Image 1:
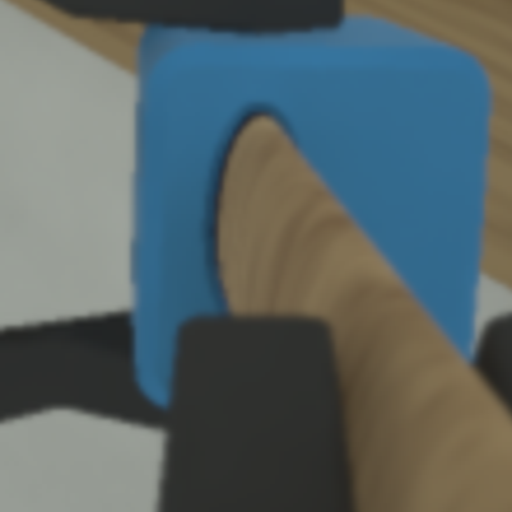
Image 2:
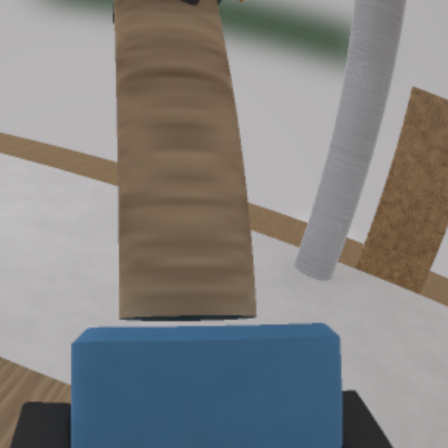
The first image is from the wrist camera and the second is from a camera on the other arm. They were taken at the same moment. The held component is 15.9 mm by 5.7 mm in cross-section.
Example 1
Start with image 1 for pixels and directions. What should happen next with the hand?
It's lined up and straight, so slide it straight in.
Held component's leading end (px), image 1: (258, 224)
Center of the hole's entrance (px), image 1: (254, 220)
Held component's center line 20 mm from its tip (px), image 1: (294, 299)
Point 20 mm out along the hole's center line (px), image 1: (288, 292)
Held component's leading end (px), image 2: (189, 318)
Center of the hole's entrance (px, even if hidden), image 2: (190, 331)
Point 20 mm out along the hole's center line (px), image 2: (182, 166)
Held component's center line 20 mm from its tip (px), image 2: (181, 155)
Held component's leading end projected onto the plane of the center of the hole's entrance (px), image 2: (190, 332)
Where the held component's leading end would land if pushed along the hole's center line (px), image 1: (255, 219)
